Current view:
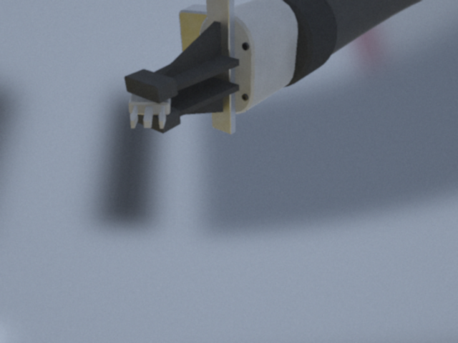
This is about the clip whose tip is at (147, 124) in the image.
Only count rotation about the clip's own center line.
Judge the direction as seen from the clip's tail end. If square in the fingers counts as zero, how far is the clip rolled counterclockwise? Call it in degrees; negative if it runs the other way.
5
